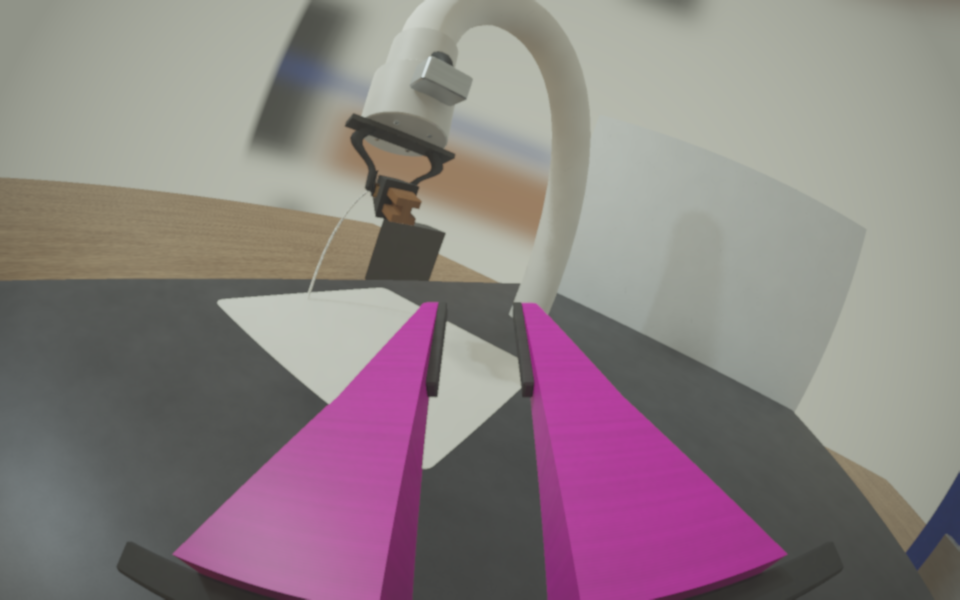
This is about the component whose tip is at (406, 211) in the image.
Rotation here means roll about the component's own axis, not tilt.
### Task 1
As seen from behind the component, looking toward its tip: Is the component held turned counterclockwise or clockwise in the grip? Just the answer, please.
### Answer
Clockwise

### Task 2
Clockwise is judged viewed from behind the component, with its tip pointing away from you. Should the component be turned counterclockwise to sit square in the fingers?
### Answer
Yes
